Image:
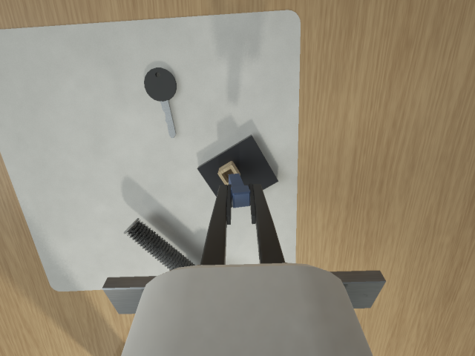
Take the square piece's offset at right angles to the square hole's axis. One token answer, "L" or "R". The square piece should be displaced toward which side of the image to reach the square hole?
L
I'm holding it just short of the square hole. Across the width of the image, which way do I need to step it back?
To the left.
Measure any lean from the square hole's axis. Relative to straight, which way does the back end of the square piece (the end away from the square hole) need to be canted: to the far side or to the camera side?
Camera side
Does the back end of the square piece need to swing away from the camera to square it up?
No
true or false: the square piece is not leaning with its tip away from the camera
true
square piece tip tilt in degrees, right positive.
-11
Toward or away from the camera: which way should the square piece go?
Away from the camera
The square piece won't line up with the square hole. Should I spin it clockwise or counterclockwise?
Spin it 29° counterclockwise.
